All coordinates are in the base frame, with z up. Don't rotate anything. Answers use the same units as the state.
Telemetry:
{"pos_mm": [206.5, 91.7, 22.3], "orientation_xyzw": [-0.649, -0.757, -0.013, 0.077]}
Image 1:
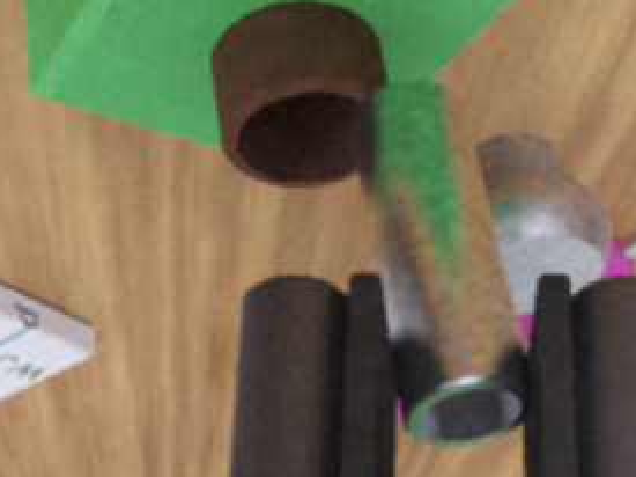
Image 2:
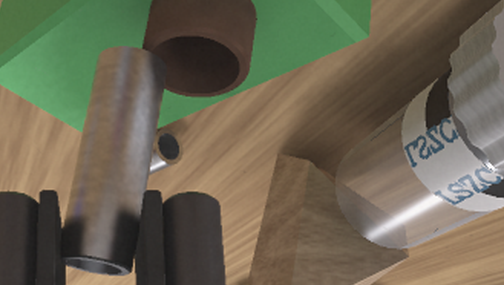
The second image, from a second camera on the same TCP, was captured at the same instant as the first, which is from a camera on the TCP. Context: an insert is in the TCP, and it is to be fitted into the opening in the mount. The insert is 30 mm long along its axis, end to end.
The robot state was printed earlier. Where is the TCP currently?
[206.5, 91.7, 22.3]
